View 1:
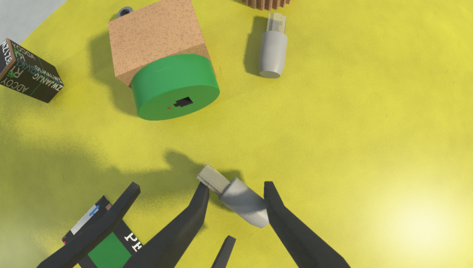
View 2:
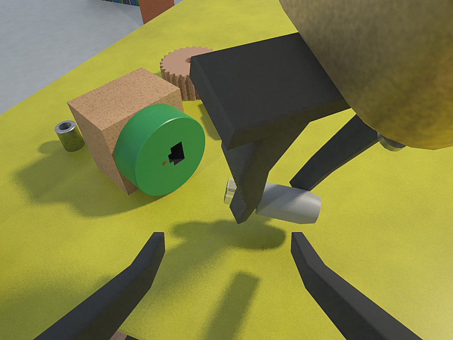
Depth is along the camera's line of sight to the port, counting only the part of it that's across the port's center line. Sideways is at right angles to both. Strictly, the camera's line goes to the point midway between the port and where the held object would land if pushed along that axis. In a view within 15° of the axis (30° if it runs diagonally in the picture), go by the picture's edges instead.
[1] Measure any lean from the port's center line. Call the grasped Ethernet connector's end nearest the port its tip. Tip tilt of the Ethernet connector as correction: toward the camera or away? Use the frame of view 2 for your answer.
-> As correction, the tip should be tilted 24.4° away from the camera.

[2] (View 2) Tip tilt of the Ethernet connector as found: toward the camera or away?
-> As found, the tip is tilted 24.4° toward the camera.

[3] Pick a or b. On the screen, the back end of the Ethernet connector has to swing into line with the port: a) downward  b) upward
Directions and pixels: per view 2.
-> a

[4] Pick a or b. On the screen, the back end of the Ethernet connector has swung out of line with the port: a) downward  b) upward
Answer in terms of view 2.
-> b

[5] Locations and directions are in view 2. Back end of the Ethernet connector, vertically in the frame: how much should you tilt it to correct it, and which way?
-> 23.5°, down
